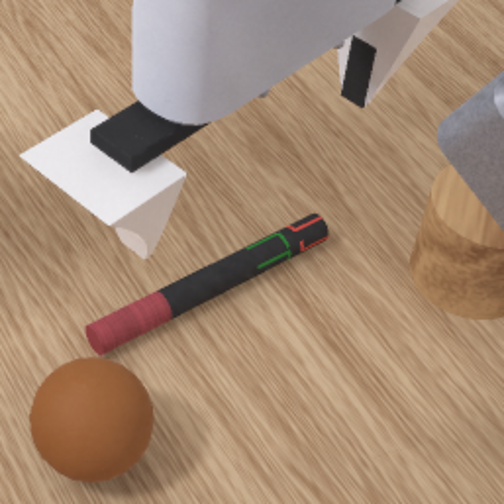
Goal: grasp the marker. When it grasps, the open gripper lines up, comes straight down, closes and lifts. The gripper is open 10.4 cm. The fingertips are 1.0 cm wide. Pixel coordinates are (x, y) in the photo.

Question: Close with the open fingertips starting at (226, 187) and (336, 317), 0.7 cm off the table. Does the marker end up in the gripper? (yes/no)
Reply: yes
